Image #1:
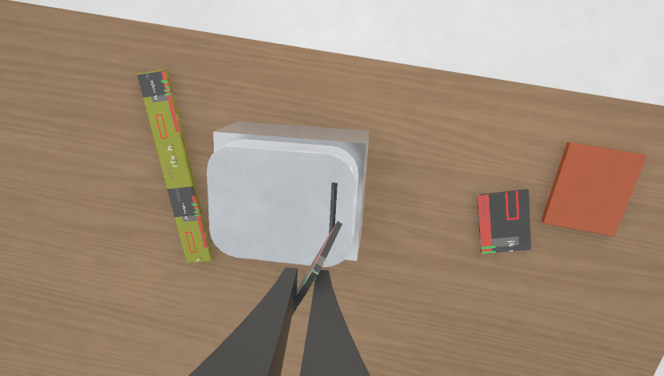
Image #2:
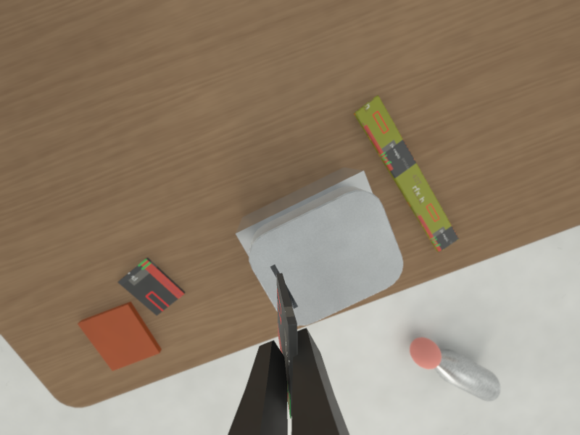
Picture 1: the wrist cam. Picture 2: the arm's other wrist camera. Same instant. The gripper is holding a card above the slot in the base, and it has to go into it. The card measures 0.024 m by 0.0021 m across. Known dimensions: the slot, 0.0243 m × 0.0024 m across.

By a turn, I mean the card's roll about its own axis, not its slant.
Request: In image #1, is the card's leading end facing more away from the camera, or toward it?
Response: away
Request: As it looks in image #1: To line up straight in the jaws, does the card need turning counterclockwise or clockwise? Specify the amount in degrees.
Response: 25° counterclockwise
